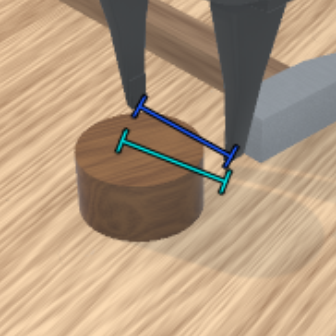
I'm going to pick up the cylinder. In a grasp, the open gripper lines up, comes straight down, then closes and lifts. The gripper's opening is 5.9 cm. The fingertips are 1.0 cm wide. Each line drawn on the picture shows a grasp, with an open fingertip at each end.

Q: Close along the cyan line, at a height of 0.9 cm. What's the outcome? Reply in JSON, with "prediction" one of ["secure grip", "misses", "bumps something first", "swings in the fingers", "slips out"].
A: {"prediction": "slips out"}
